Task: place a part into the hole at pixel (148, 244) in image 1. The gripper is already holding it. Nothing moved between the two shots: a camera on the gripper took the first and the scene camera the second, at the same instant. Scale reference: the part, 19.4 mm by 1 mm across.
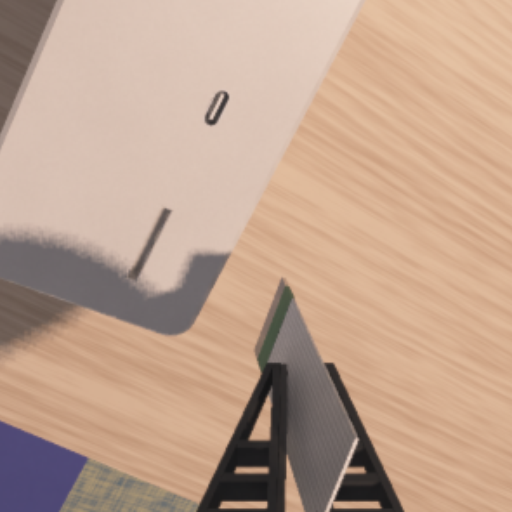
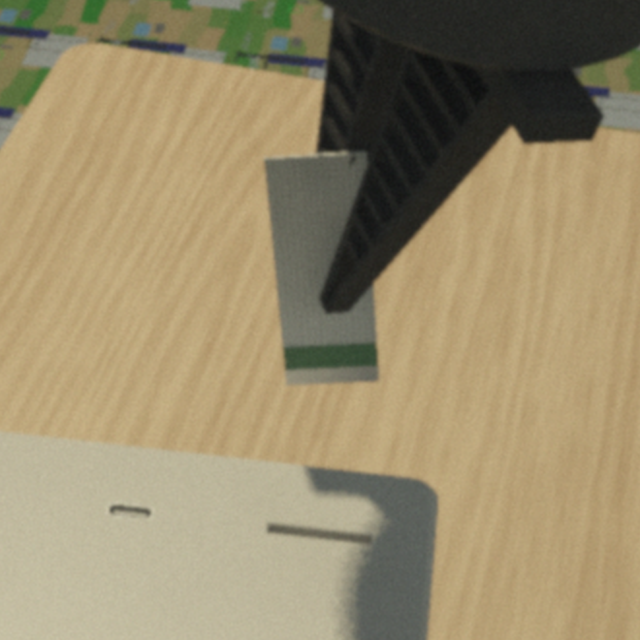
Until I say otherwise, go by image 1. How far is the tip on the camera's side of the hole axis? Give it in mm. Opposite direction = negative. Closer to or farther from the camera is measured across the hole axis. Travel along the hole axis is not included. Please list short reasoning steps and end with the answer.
Image 1: tip at (269, 314), hole at (148, 244)
Image 2: tip at (332, 381), hole at (319, 533)
Let g be the gap along the axis, d the offset away from image 1's camera, and s the offset to the right in image 1
s ≈ 28.8 mm
In image 1 it looks 12.2 mm out along the axis: 0.5 g + 0.86 d - 0.14 s = 12.2
In image 2 it looks 0.7 mm across the axis (right is positive): 0.93 d - 0.36 s = 0.7
Solving: g = 12.0 mm, d = 11.9 mm
Final answer: -11.9
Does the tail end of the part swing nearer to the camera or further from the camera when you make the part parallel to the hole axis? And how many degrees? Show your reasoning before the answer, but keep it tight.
Tip at (269, 314)
50 mm back along its center line: (327, 469)
If it were straight, that would be at (292, 491)
The difference has a component of 18.3 px nearer to the camera
At about 4.71 px/mm, that's 18.3 / 4.71 = 3.9 mm
Its tail end leans asin(3.9 / 50) = 4° that way, so its tip points further from the camera
Final answer: 4° further
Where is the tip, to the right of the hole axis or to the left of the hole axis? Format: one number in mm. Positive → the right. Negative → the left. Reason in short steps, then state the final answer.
Tip at (269, 314), hole at (148, 244)
Gap along the axis ≈ 12.5 mm
Pushed straight in, it lands at (265, 284)
Its miss has a component of 117.7 px to the right
Scale that way ≈ 4.08 px/mm
Offset = 117.7 / 4.08 = 28.8 mm
Final answer: 28.8
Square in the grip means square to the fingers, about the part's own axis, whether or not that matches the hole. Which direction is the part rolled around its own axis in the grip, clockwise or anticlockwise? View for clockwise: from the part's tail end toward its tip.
Clockwise
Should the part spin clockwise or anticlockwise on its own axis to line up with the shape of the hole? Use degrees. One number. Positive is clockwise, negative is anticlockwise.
6
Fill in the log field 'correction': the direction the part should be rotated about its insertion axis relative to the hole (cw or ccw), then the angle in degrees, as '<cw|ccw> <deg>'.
cw 6
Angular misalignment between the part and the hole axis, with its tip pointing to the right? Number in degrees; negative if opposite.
-7
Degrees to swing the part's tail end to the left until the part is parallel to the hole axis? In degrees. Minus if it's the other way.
7
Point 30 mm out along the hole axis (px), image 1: (135, 319)
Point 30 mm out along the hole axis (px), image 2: (326, 427)
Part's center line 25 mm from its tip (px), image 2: (325, 283)
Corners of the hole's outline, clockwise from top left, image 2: (268, 523), (371, 534), (370, 543), (266, 531)
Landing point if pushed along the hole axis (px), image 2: (329, 424)
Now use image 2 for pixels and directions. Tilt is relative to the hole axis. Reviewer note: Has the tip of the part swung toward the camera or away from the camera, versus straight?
The tip has swung 5° toward the camera.
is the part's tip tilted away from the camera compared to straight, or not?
no
